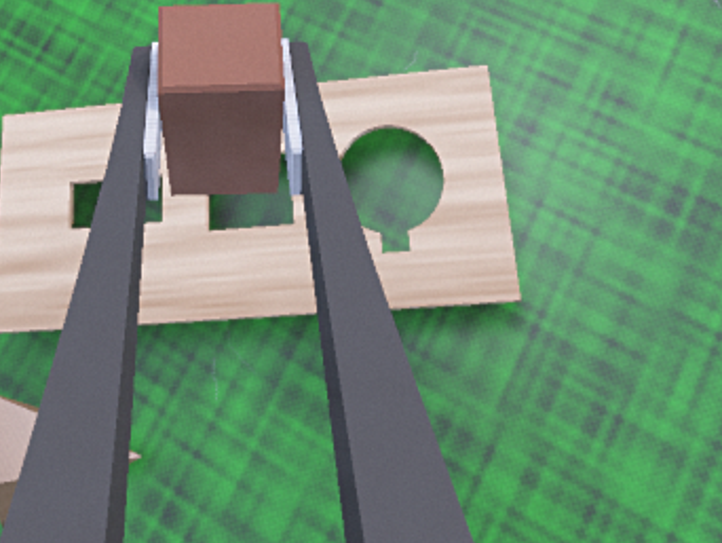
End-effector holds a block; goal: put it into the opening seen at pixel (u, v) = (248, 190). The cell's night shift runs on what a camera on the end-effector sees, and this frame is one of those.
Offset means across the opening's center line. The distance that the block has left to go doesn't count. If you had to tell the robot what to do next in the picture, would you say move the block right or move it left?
I'd say move it left.
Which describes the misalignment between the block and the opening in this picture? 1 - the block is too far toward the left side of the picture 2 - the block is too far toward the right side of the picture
2
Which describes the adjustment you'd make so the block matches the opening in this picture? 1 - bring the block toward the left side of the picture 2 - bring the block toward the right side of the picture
1
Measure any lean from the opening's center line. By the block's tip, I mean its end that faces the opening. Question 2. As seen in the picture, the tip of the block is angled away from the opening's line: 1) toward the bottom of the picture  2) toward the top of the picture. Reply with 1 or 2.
1
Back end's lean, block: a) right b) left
a
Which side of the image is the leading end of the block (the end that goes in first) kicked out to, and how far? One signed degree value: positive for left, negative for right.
13.3°
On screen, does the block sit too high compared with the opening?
No
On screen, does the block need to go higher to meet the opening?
Yes
